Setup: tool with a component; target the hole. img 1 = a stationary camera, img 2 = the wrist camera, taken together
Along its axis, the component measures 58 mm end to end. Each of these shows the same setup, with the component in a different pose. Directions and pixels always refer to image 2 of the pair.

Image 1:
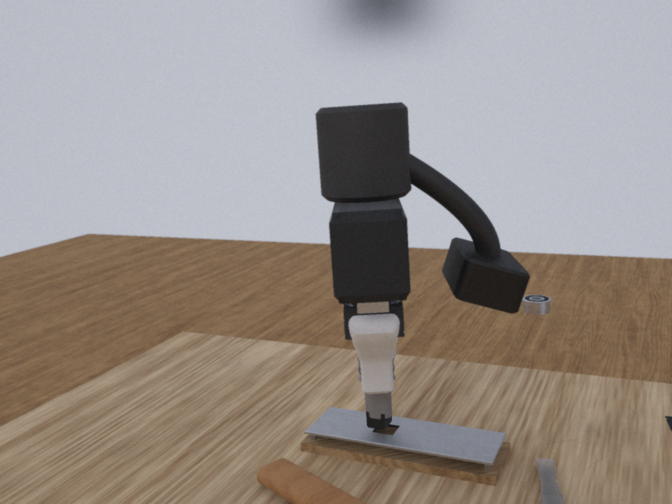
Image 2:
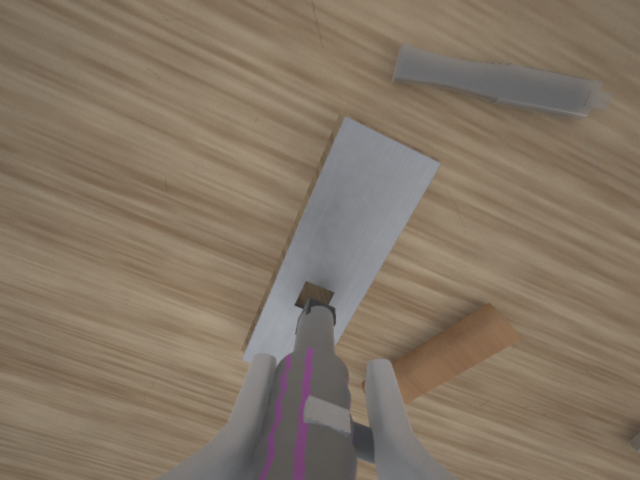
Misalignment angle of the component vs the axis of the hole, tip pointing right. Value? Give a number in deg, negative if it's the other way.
0

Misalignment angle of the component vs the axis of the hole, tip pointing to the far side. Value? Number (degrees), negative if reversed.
-1

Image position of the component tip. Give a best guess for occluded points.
(316, 311)

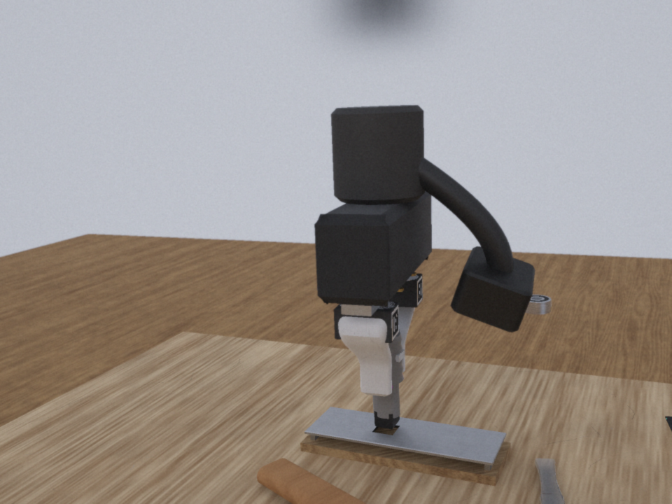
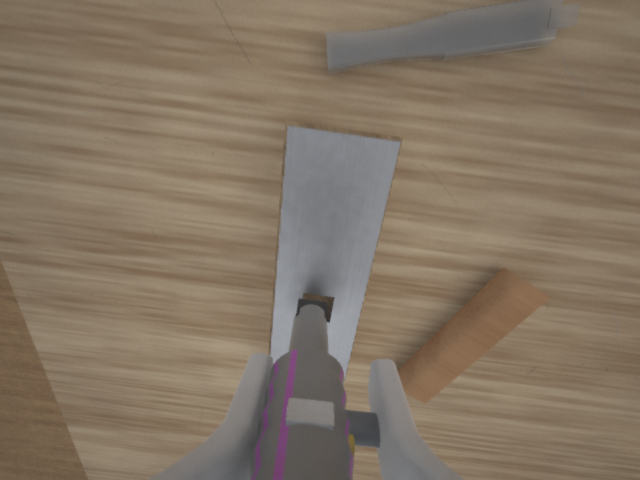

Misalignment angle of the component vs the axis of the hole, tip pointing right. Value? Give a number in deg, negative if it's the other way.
-2

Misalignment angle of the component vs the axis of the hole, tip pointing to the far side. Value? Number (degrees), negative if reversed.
0

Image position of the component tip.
(310, 310)
